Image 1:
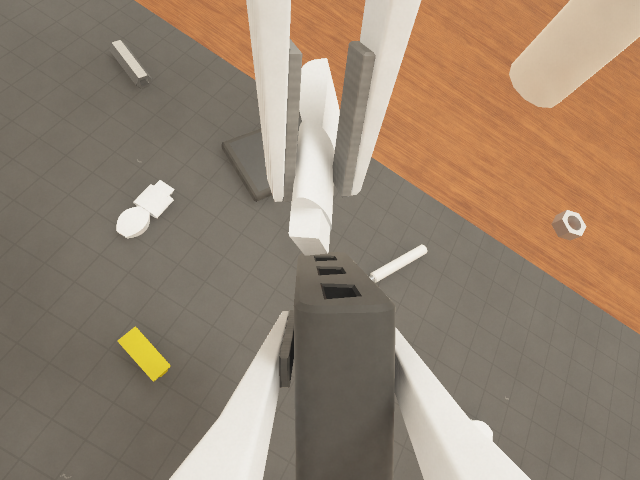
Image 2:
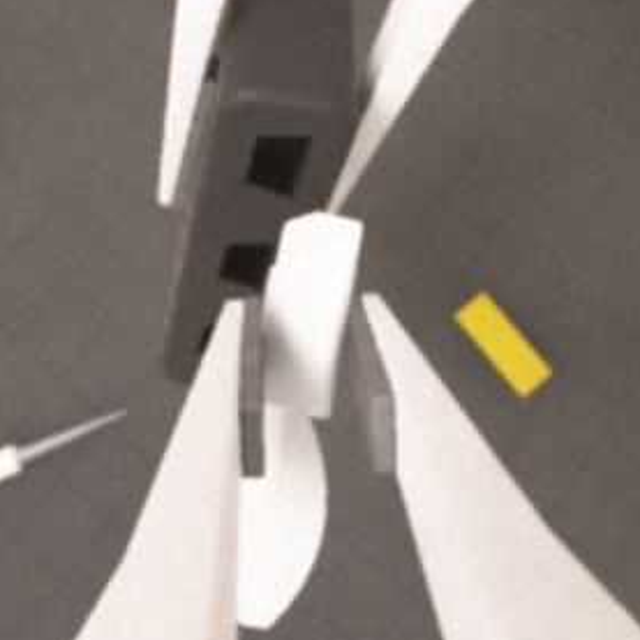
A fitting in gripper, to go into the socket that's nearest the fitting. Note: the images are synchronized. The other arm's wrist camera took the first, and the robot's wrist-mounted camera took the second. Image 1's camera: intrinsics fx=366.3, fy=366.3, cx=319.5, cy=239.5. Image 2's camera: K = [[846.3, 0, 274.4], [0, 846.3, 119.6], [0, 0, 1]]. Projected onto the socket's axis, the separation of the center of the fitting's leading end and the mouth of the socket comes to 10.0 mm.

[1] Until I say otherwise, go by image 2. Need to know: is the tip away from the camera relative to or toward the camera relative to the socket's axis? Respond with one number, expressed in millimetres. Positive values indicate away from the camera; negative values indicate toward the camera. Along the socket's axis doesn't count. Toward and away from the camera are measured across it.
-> +0.5
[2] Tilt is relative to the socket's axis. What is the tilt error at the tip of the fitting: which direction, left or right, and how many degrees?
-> Right, 10°
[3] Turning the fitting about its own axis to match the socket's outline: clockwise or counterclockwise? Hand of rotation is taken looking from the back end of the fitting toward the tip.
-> Counterclockwise
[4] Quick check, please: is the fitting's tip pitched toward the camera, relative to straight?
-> Yes
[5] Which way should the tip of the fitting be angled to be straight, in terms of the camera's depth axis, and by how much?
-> Away from the camera, 24°
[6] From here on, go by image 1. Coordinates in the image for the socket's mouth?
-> (340, 290)
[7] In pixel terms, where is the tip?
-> (310, 246)
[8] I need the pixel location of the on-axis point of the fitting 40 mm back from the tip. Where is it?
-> (321, 99)
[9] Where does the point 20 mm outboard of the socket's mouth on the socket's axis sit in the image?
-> (340, 200)
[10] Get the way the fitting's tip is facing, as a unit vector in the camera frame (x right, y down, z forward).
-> [-0.06, 0.94, -0.35]
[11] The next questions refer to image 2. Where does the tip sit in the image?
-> (319, 223)
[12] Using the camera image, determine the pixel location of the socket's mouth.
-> (276, 167)
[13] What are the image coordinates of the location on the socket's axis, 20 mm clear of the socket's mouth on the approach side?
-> (269, 279)
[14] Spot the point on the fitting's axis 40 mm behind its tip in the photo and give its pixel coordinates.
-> (259, 530)
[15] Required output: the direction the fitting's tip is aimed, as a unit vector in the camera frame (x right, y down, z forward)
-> [0.21, -0.91, 0.35]
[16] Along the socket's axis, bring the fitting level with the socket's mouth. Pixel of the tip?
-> (320, 170)
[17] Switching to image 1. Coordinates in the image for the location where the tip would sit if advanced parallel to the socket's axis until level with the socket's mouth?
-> (310, 291)
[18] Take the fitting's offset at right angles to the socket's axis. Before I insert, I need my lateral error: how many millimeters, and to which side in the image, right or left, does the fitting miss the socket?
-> 6.5 mm, left
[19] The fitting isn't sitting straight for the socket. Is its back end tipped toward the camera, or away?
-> Away
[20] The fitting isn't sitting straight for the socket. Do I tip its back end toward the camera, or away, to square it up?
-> Toward
